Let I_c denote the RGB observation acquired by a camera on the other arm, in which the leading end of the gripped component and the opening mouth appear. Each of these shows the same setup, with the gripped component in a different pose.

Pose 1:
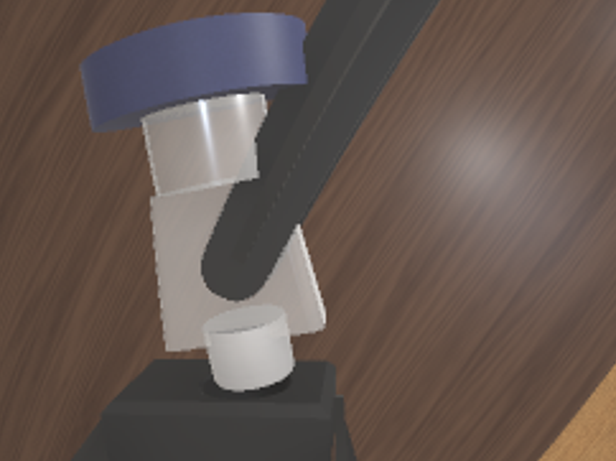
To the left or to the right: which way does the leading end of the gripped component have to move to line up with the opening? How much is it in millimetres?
2.3 mm left
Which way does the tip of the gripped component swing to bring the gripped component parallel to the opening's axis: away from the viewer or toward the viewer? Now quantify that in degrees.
4° toward
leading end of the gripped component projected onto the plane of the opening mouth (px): (255, 382)

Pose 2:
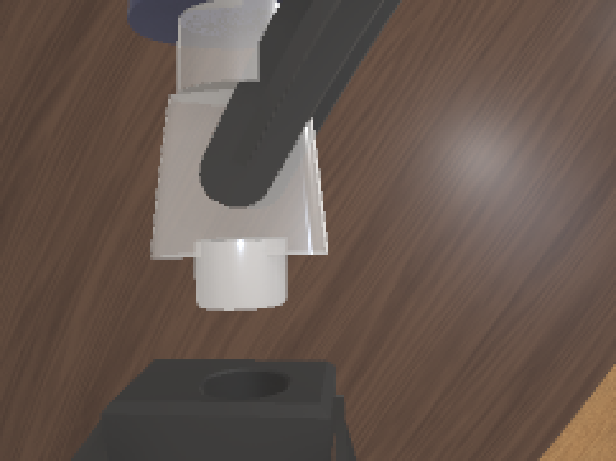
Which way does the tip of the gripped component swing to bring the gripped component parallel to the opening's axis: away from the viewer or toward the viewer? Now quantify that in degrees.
3° away
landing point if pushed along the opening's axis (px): (245, 394)

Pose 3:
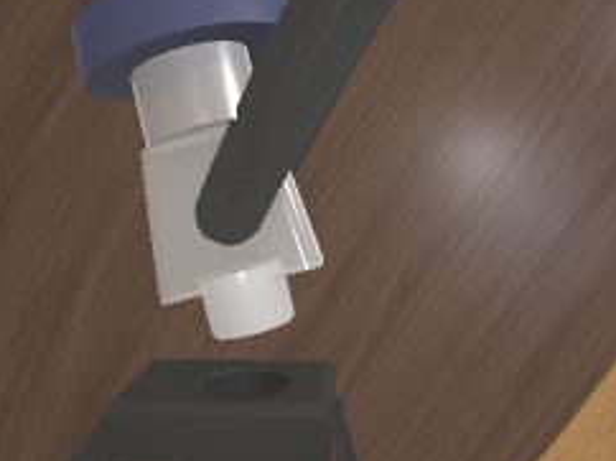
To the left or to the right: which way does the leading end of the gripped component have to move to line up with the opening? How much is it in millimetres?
2.6 mm left
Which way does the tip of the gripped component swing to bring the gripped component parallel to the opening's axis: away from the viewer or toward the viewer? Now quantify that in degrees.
3° away
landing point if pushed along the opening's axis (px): (256, 384)

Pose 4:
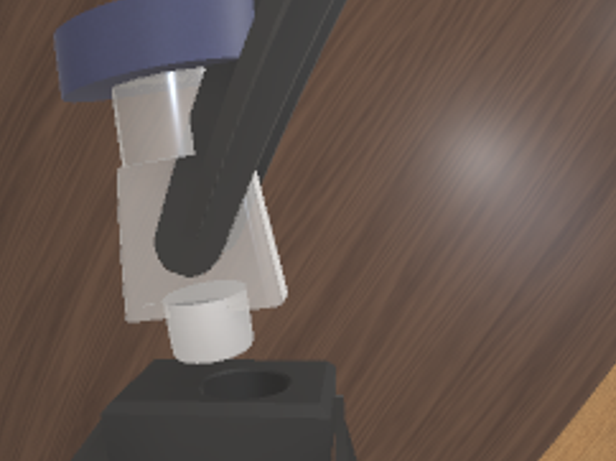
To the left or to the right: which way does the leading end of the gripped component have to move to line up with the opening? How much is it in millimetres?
6.6 mm right
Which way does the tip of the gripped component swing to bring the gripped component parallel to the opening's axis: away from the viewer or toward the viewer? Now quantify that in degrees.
5° toward
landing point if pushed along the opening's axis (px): (216, 381)

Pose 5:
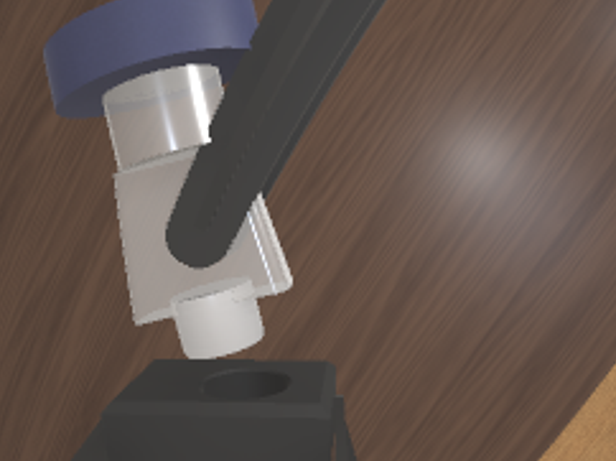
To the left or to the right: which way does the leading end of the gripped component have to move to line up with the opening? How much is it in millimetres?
4.1 mm right
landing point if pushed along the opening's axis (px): (227, 382)

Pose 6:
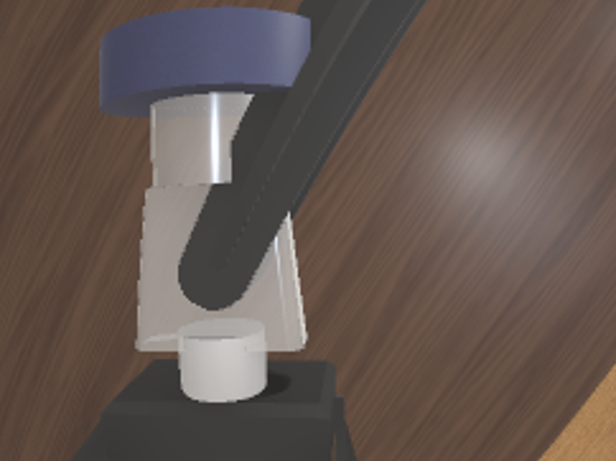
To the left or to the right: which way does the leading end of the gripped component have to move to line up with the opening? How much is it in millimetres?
4.7 mm right
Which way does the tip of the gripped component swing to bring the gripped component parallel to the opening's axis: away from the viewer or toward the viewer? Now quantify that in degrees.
0°
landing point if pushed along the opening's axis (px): (224, 393)
